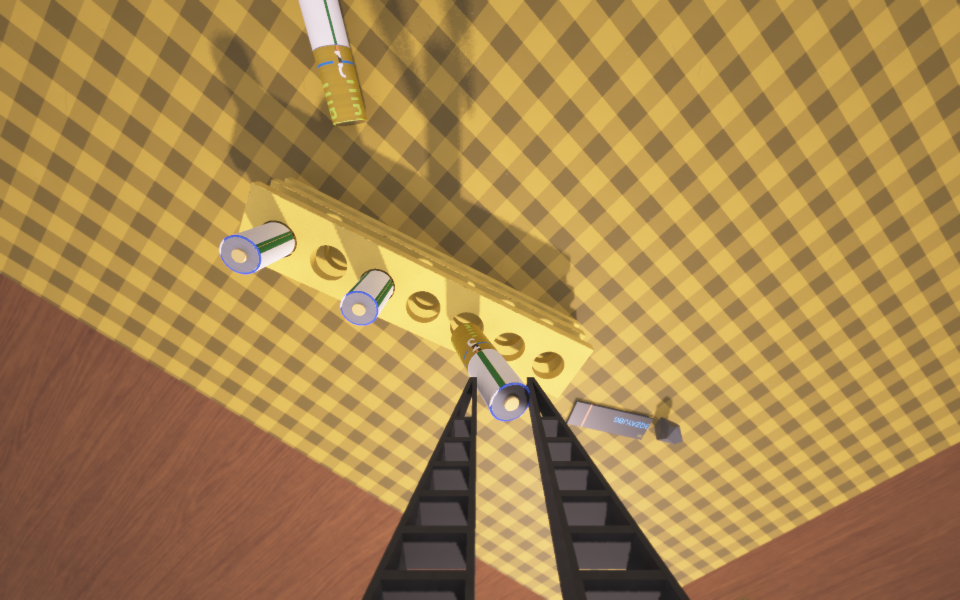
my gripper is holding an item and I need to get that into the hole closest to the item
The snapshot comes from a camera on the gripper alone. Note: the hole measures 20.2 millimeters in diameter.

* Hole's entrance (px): (466, 327)
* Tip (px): (466, 337)
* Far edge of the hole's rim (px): (465, 342)
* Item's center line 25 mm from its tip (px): (480, 357)
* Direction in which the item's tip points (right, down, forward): [-0.31, -0.31, 0.90]
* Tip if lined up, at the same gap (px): (466, 333)
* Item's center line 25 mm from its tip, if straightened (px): (464, 361)
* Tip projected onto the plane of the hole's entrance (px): (466, 331)
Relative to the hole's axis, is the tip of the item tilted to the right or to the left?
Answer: Left
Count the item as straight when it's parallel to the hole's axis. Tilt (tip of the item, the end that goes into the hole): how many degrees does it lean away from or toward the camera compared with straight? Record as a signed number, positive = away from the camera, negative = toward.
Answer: 5°
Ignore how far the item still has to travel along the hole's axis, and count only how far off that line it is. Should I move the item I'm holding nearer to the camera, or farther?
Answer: I should move it nearer.
